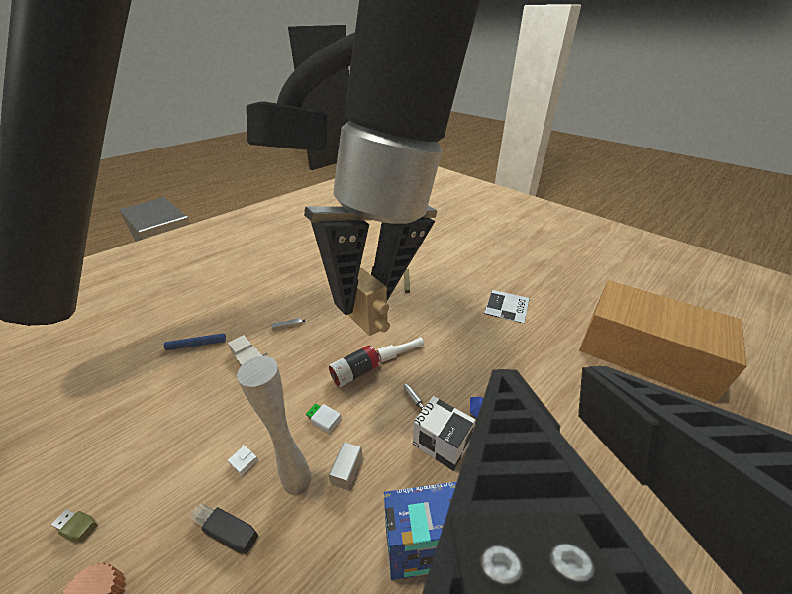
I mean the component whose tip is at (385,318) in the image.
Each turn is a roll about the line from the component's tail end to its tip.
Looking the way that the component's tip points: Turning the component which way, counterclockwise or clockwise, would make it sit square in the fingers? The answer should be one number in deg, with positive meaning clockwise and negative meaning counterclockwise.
-14
